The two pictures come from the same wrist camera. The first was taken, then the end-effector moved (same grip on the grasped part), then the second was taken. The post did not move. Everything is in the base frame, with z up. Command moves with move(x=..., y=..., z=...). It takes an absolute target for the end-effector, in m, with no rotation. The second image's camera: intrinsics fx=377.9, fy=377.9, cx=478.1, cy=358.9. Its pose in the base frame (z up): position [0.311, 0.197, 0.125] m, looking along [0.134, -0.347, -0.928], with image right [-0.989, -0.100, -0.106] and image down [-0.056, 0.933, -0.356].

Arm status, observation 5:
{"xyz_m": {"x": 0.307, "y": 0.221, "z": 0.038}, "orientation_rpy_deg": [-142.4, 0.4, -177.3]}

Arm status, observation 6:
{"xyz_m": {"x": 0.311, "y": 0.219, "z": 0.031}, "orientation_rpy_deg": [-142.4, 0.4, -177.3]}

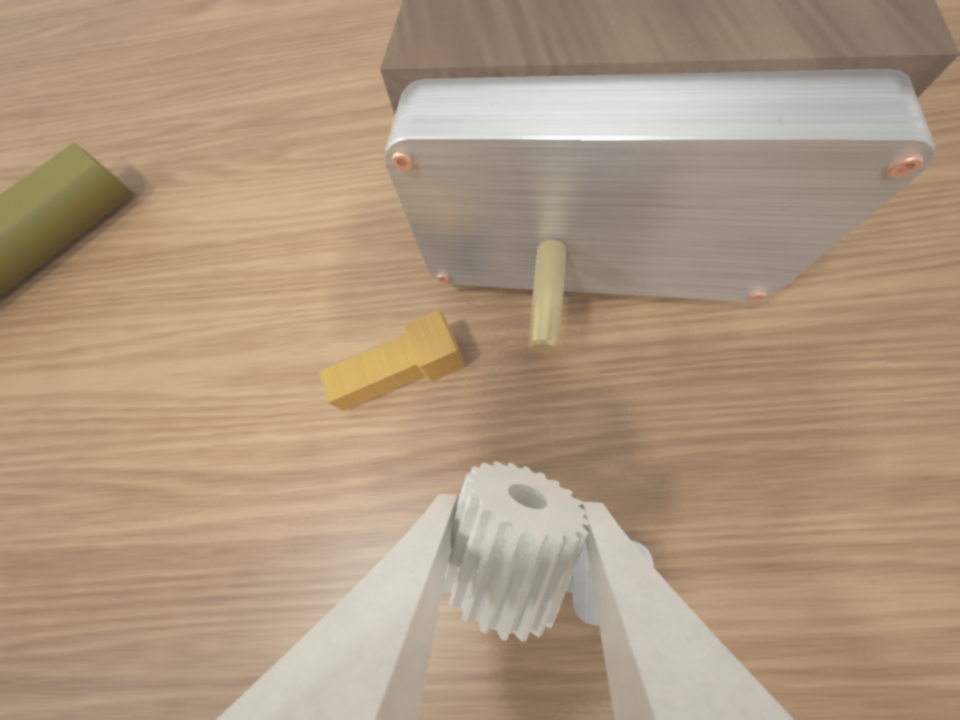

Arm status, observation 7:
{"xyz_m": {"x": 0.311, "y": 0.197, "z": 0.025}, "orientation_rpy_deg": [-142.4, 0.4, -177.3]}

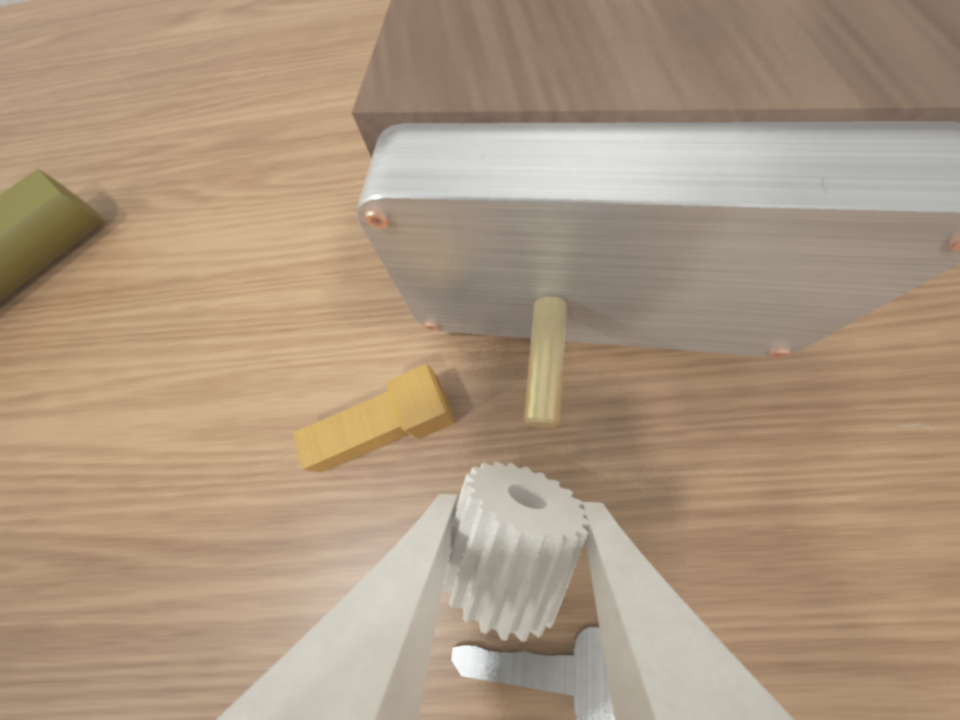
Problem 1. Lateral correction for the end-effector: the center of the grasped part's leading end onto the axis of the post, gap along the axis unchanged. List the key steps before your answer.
Now at {"x": 0.311, "y": 0.197, "z": 0.025}
Move by {"x": -0.002, "y": 0.000, "z": 0.001}
x: 0.311 - 0.002 = 0.309
y: 0.197 + 0.000 = 0.197
z: 0.025 + 0.001 = 0.026
Answer: move(x=0.309, y=0.197, z=0.026)
